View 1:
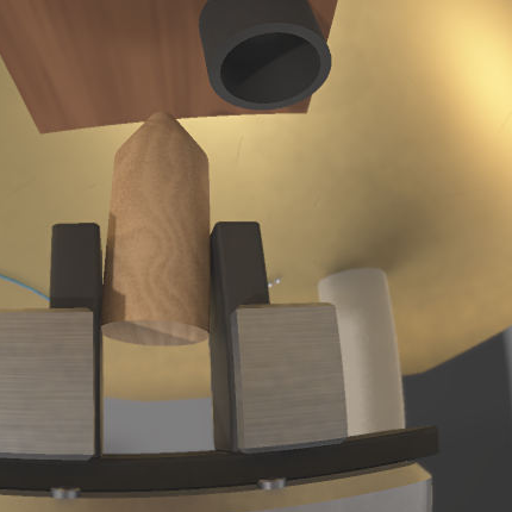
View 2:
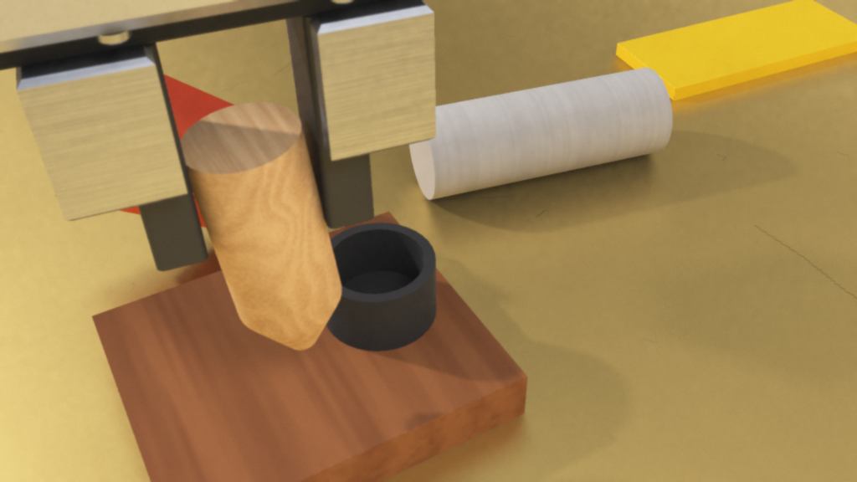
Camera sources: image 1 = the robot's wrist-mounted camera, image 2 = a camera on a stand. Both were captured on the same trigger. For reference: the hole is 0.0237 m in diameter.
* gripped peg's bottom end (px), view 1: (162, 120)
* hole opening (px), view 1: (271, 70)
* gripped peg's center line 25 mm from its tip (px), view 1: (160, 205)
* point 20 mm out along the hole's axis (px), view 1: (290, 140)
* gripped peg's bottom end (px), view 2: (302, 338)
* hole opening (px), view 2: (376, 260)
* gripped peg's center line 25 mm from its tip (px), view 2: (277, 256)
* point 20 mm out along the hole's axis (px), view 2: (371, 195)
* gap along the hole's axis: 0.5 mm
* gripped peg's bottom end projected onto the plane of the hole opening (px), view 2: (302, 340)
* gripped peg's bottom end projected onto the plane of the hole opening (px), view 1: (162, 119)
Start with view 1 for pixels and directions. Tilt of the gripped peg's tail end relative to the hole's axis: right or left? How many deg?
5° left
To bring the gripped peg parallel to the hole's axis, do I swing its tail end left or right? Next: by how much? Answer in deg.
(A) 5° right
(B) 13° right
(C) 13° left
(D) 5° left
A
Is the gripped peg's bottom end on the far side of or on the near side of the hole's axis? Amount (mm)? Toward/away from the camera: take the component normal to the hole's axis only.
11.8 mm to the far side
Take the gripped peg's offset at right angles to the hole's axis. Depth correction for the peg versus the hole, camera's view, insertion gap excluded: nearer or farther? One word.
nearer
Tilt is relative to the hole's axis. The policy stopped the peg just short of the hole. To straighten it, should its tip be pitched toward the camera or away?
Its tip should be pitched toward the camera.
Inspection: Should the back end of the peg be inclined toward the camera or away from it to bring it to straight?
The back end should be inclined 3° away from the camera.
